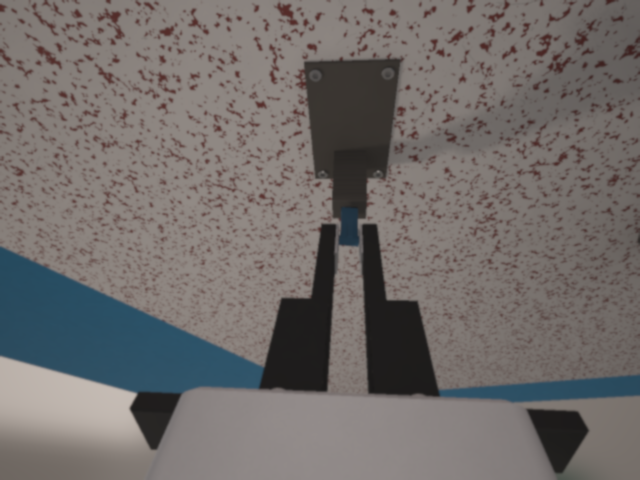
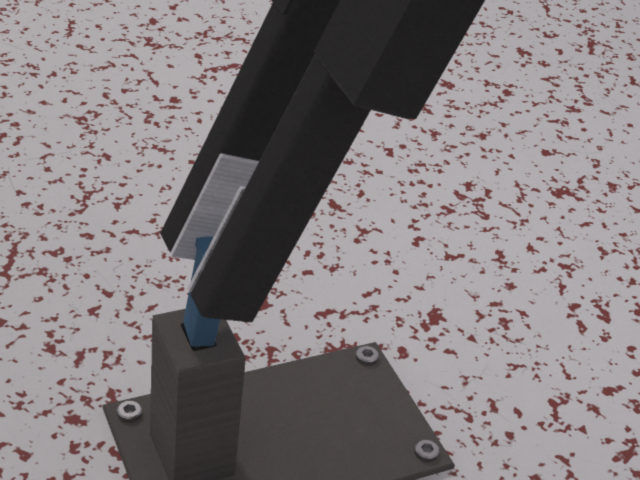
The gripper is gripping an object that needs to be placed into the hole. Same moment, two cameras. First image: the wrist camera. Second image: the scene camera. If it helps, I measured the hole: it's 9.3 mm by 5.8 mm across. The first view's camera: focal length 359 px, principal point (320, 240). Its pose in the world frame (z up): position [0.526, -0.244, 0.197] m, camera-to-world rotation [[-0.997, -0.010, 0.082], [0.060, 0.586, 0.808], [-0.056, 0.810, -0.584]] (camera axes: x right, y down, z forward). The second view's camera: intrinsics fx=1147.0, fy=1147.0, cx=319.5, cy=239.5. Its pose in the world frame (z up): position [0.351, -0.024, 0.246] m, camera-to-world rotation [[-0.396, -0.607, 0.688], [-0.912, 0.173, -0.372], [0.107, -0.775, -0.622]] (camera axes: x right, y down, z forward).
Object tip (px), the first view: (349, 210)
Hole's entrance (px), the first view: (349, 210)
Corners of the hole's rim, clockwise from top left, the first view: (340, 206), (357, 206), (357, 213), (341, 213)
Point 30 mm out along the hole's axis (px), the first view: (348, 255)
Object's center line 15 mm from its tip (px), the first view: (349, 230)
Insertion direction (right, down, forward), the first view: [0.06, -0.81, 0.58]
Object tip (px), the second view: (198, 333)
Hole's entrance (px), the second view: (198, 334)
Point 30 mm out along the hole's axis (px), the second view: (204, 230)
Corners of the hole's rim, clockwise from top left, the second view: (179, 323), (204, 318), (217, 346), (192, 351)
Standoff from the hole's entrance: 0 mm
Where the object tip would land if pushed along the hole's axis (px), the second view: (198, 335)
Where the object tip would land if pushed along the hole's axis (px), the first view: (349, 210)
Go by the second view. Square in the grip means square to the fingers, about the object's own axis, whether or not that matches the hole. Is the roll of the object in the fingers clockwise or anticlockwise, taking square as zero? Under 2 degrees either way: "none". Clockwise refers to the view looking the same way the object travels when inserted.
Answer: Clockwise
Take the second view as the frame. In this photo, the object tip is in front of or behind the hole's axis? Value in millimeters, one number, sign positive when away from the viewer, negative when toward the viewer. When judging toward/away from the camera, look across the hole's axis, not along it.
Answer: 0
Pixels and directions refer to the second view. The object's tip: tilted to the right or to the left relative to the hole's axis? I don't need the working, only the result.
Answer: Left
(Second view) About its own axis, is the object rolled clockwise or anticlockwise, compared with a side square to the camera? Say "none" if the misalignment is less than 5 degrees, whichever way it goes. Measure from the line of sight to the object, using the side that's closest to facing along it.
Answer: Anticlockwise
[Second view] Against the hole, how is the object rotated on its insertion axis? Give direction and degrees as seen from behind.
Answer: Clockwise 7°
